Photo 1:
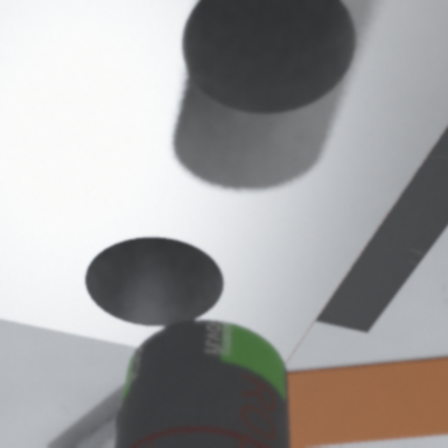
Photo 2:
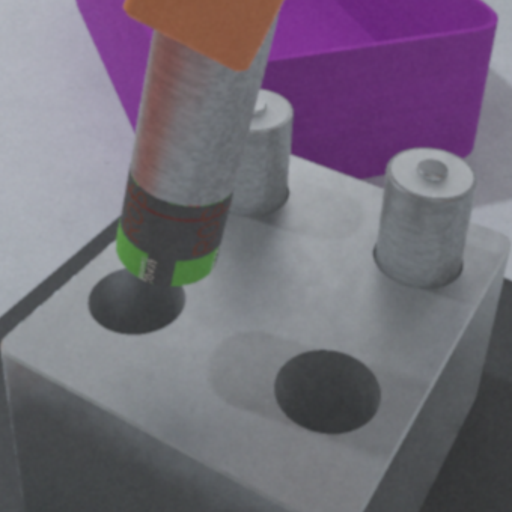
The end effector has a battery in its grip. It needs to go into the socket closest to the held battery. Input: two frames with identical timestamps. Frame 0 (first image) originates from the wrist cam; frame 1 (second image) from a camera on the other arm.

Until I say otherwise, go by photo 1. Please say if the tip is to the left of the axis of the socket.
no
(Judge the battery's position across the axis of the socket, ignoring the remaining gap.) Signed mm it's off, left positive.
-7.2 mm
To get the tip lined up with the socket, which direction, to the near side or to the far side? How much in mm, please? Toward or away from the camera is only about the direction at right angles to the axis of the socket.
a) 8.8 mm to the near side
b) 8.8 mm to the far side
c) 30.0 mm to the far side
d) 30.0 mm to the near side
b
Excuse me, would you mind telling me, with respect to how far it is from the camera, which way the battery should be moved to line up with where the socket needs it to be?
Farther from the camera
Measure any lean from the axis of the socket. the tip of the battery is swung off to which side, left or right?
right
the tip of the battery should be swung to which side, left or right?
left
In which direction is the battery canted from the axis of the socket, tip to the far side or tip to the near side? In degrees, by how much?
9 deg to the far side
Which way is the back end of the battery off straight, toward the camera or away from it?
Toward the camera, by 9°.
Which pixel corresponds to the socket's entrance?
(154, 283)
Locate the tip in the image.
(207, 377)
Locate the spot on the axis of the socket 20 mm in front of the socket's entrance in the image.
(144, 415)
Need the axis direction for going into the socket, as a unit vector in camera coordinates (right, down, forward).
[-0.01, -0.62, 0.78]
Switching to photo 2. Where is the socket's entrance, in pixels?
(137, 299)
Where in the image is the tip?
(166, 251)
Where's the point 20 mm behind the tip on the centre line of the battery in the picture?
(185, 162)
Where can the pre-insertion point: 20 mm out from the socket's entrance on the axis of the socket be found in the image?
(134, 220)
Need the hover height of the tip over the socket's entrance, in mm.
20.4
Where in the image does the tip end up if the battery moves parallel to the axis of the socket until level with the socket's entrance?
(167, 333)
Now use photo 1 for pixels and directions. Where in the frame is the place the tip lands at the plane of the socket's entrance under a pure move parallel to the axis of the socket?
(209, 242)
